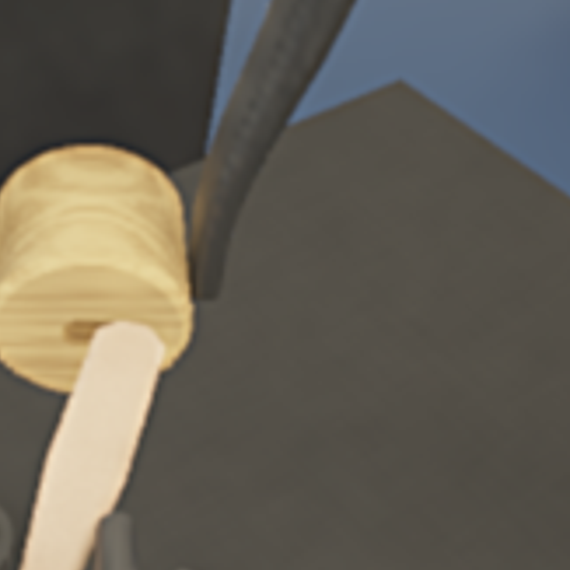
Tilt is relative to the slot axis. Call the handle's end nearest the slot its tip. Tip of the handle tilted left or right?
Right

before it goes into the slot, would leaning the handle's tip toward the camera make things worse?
no

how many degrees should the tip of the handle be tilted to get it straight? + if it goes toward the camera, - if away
+5°

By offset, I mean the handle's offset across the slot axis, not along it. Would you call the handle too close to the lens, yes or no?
Yes

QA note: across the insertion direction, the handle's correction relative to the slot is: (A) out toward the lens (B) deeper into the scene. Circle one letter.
B

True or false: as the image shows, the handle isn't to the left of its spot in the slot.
True

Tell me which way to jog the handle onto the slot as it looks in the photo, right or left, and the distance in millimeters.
Left, 8.3 millimeters

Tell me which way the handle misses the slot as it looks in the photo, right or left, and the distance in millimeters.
Right, 8.3 millimeters
